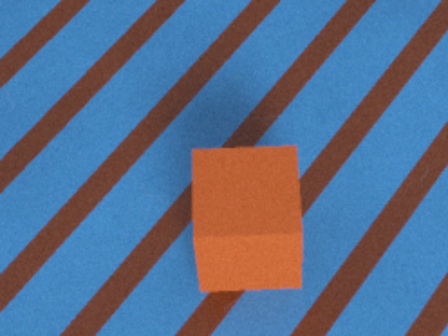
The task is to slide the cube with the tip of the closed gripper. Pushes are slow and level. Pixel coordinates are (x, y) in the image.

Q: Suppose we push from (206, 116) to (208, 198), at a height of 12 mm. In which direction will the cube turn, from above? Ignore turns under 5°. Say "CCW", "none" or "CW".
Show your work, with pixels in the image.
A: In the image, it goes mostly down.
The center of mass is at (247, 219).
The push's line passes left of the center of mass.
Pushing down, left of the center of mass, turns it counterclockwise.
Answer: CCW
